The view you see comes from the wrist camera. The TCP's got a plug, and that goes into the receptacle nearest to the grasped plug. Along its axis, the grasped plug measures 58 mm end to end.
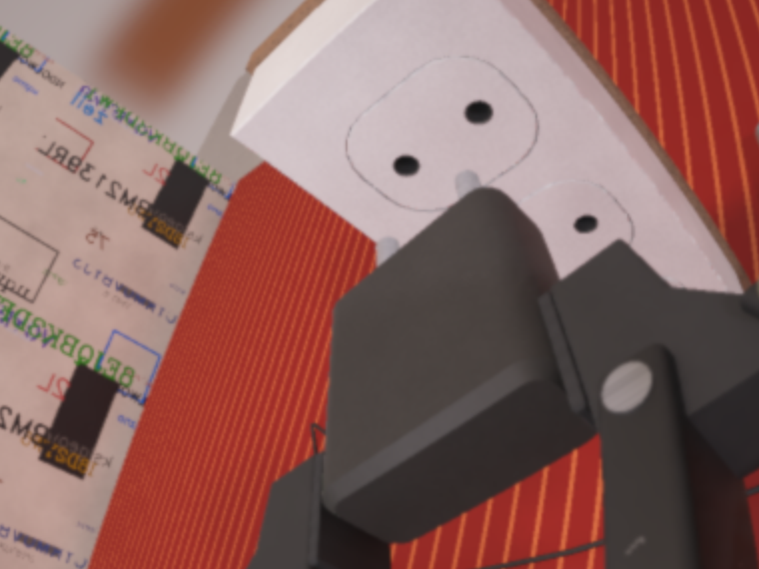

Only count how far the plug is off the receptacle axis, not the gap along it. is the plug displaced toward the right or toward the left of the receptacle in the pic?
toward the left
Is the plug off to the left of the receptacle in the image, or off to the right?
It's off to the left.
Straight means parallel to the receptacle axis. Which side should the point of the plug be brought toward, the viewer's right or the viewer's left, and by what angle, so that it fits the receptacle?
The viewer's right, 4.0°
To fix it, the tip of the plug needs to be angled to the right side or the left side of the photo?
It needs to be angled to the right side.
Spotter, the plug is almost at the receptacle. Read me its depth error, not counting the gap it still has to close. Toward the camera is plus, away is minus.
-3 mm
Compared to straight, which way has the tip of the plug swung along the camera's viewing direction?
Away from the camera
